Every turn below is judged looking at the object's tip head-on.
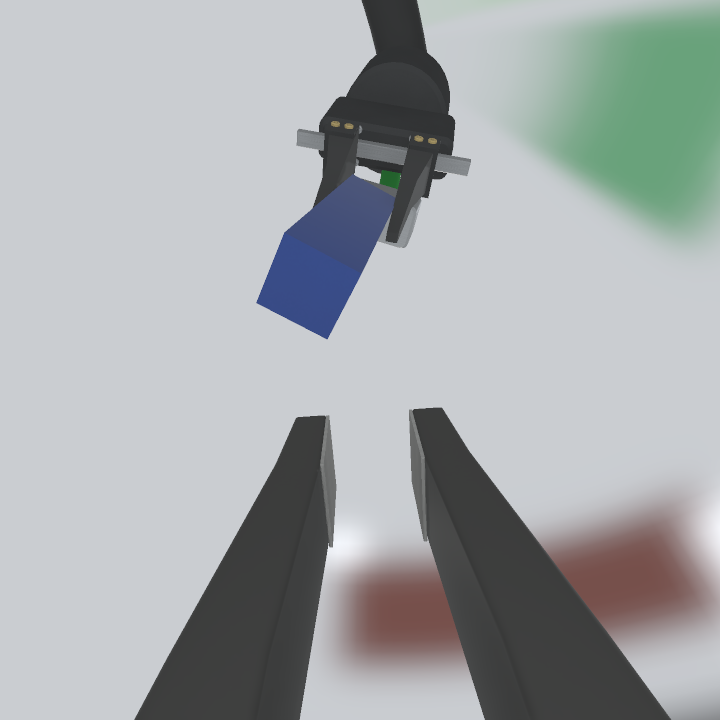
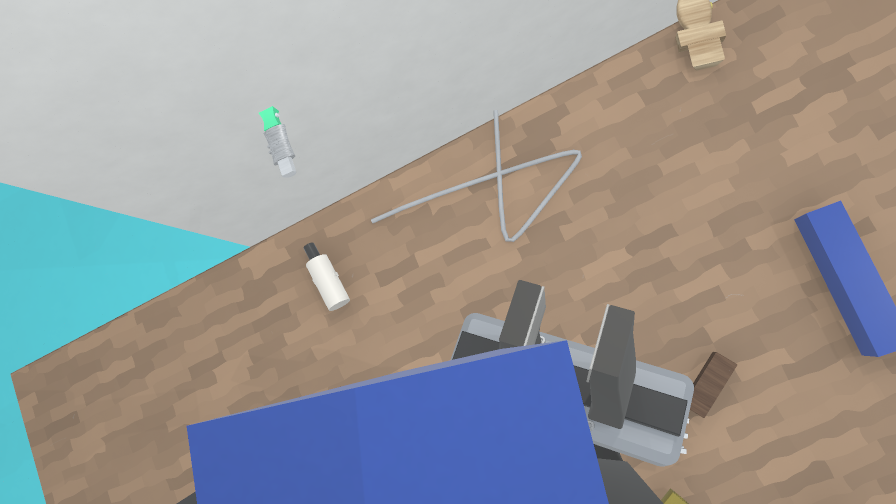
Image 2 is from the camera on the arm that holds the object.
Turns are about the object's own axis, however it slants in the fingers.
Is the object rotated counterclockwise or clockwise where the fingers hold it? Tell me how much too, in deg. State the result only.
Clockwise, 18°
